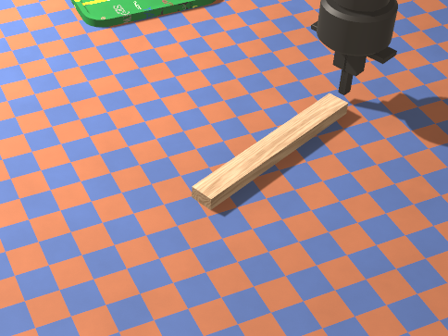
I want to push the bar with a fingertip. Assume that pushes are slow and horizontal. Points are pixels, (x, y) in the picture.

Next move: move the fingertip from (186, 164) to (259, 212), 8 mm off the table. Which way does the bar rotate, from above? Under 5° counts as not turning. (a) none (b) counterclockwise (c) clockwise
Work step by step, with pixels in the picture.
In the picture, it goes mostly right.
The center of mass is at (273, 147).
The push's line passes below the center of mass.
Pushing right, below the center of mass, turns it counterclockwise.
Answer: b
